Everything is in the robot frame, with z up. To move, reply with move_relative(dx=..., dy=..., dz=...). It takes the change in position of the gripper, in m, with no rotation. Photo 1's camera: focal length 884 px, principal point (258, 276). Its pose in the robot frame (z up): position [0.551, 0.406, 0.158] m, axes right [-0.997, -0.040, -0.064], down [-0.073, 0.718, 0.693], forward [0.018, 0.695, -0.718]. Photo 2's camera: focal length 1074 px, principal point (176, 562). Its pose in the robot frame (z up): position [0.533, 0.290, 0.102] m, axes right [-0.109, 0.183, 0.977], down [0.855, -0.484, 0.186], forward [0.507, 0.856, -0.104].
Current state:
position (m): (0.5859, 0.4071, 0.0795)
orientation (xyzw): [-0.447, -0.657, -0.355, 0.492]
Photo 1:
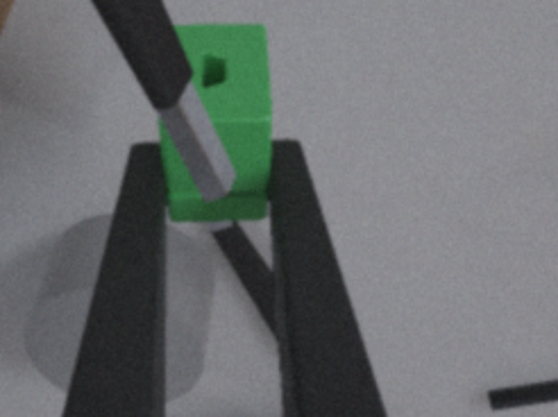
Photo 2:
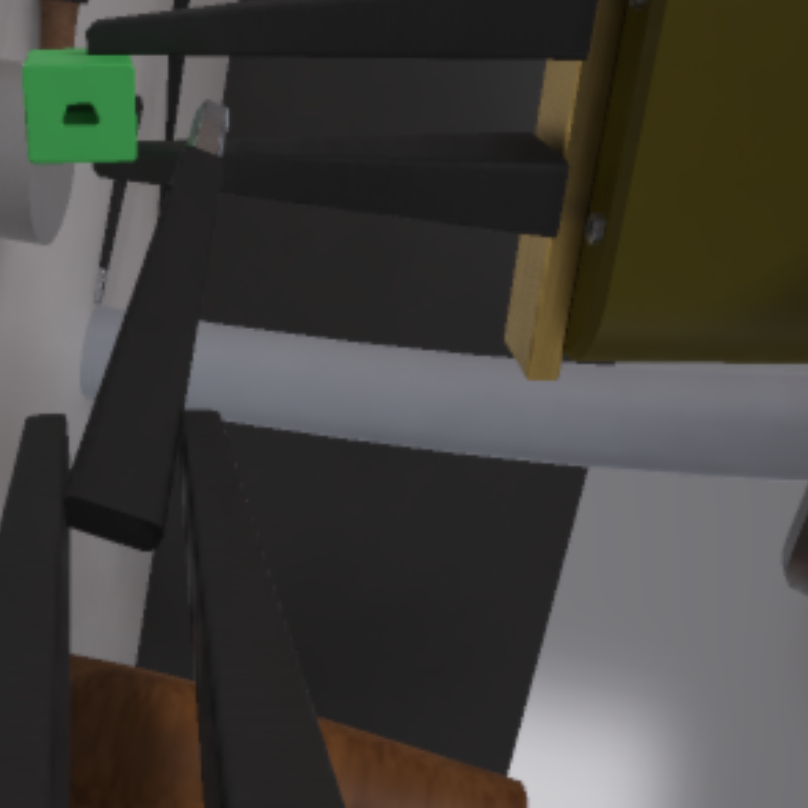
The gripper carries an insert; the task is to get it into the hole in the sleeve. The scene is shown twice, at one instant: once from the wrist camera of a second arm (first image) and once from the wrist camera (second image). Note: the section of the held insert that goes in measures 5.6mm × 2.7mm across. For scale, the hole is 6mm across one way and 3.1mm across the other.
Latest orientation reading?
[-0.447, -0.657, -0.355, 0.492]
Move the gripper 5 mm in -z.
move_relative(dx=0.0000, dy=0.0000, dz=-0.0050)
